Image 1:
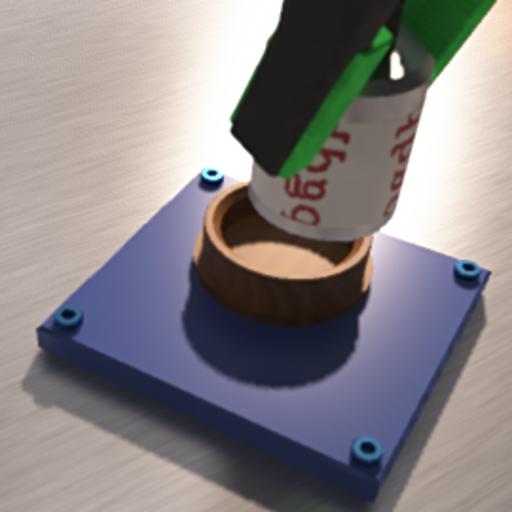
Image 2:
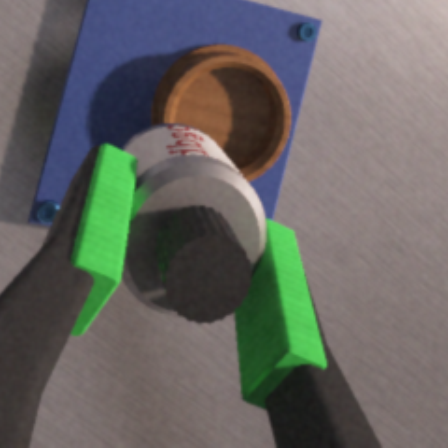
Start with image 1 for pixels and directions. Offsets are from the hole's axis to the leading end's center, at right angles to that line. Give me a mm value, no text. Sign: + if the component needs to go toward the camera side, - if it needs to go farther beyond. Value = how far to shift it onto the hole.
-23
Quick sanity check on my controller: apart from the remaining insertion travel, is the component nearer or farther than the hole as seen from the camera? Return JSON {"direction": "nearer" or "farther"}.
{"direction": "nearer"}
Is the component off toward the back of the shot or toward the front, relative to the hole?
Toward the front
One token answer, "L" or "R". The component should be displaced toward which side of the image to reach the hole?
L
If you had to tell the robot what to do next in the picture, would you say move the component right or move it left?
I'd say move it left.
